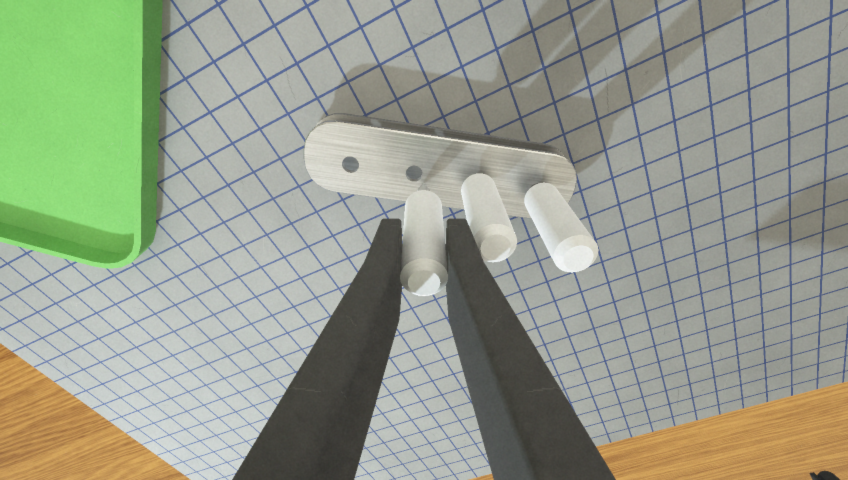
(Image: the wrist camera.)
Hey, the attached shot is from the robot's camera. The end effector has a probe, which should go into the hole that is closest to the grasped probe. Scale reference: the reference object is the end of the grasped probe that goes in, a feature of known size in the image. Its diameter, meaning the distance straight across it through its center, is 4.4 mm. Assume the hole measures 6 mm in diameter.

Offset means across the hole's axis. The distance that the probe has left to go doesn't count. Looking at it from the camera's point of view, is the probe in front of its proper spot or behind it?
behind
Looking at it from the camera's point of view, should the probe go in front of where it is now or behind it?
front
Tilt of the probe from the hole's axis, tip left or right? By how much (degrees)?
0°
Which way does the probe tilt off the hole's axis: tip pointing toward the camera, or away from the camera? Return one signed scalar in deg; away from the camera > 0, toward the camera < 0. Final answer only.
-3
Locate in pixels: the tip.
(423, 183)
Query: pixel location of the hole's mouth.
(414, 173)
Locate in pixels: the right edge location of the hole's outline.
(422, 174)
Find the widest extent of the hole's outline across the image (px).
17 px
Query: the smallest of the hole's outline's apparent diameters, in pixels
16 px
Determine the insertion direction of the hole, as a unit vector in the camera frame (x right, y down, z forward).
[0.00, -0.51, 0.86]
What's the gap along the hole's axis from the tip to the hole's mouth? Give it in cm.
0.0 cm
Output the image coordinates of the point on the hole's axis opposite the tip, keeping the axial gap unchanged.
(414, 173)
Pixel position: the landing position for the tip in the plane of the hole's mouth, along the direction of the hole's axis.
(423, 183)
